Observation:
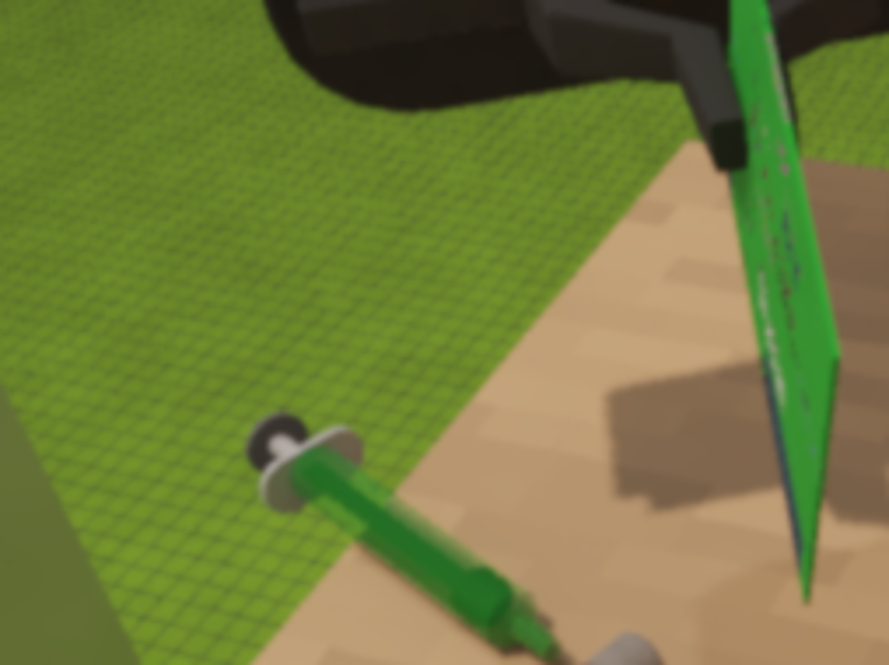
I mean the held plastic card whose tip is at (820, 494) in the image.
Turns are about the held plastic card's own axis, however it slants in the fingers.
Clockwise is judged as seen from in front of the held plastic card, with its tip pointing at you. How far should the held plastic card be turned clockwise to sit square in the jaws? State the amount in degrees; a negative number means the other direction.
-6

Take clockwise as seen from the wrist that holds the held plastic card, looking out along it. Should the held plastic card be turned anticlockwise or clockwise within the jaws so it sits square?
clockwise

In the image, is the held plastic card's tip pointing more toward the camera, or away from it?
toward
